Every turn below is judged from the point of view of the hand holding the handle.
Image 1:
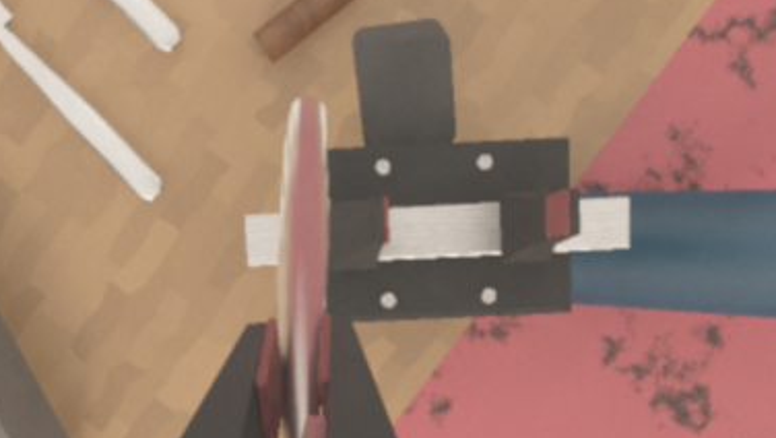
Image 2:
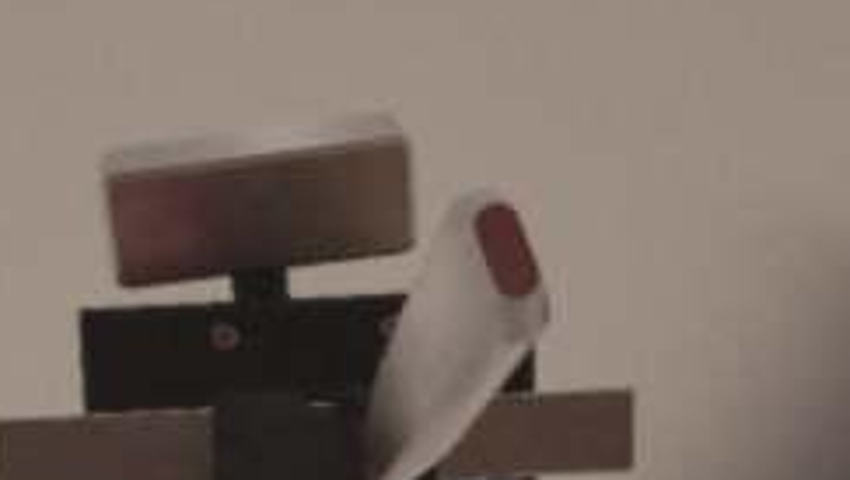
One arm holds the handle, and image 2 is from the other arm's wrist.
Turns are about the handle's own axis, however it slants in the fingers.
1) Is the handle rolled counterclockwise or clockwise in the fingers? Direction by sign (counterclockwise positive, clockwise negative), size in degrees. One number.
-16.0
